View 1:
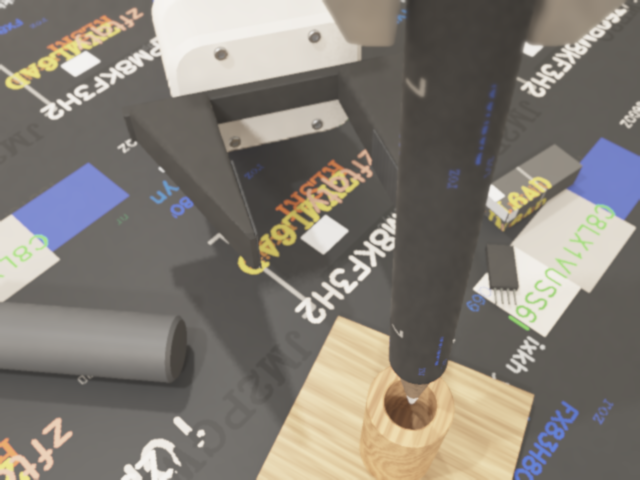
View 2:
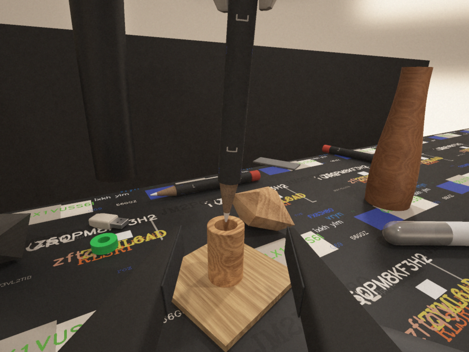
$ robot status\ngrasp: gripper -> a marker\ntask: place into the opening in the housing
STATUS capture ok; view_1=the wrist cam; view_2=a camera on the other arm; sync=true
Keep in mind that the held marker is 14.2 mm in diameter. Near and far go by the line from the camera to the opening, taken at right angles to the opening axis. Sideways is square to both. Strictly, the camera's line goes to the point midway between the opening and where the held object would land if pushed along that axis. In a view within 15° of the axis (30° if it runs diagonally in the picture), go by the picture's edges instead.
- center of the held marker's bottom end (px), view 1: (411, 401)
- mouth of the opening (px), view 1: (410, 402)
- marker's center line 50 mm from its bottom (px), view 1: (424, 314)
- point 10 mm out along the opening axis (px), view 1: (415, 388)
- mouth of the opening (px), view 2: (225, 224)
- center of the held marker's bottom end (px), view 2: (225, 221)
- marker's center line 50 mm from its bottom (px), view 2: (231, 147)
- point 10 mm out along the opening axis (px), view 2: (225, 210)
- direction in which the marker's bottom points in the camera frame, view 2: [-0.08, 0.93, 0.36]
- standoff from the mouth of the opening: 2.0 mm
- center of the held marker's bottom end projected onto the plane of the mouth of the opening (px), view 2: (225, 224)
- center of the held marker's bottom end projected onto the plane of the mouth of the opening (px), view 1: (410, 403)
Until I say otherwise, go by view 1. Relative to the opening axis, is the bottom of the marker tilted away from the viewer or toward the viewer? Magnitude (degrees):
away, 1.7°
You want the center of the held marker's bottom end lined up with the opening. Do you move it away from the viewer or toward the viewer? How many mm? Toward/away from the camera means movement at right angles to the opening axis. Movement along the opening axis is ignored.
away, 0.2 mm
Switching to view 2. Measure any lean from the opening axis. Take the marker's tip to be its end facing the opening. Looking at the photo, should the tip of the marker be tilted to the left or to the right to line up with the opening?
To the right.
